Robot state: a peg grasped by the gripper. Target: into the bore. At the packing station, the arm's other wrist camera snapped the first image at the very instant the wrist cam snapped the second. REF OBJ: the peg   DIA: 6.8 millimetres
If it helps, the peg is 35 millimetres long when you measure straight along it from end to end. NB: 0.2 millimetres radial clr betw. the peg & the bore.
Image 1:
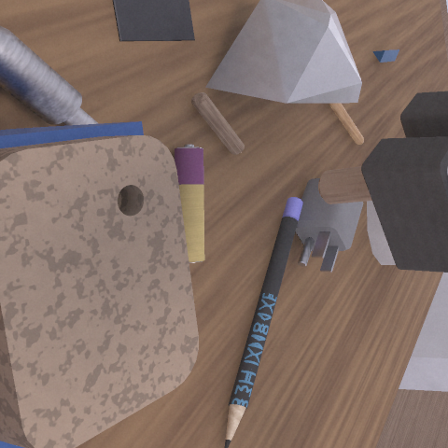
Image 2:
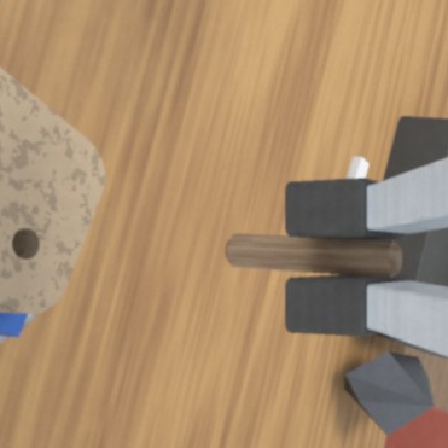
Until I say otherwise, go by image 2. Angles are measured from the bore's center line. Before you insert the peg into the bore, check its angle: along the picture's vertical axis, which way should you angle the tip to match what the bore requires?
Down

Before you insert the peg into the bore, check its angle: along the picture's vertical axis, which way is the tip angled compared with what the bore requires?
Up

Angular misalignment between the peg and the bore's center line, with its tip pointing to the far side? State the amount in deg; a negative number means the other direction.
-4.1

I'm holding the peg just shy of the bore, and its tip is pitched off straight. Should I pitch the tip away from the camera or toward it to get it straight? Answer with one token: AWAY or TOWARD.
AWAY

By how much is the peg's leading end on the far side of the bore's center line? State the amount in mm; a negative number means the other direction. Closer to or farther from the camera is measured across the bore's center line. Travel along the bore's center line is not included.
2.8

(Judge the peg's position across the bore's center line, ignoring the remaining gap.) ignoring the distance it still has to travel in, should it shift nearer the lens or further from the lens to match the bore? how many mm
nearer the lens, 2.8 mm

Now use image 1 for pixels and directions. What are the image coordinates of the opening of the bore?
(130, 200)

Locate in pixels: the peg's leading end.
(324, 187)

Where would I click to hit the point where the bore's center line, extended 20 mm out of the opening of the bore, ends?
(195, 201)

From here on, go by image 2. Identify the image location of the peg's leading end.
(230, 250)

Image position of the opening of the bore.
(26, 243)

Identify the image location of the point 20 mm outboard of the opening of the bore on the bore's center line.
(90, 242)

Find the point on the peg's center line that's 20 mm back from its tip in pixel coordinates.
(323, 255)

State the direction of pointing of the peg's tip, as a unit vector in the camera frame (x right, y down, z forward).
[-0.94, -0.05, 0.34]

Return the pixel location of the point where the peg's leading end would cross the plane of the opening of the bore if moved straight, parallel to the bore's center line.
(36, 251)

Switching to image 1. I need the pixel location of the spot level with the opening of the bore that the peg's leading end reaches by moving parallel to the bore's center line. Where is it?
(130, 186)

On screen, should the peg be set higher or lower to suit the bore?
lower

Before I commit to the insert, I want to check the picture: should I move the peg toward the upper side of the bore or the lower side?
Move it toward the lower side in the picture.
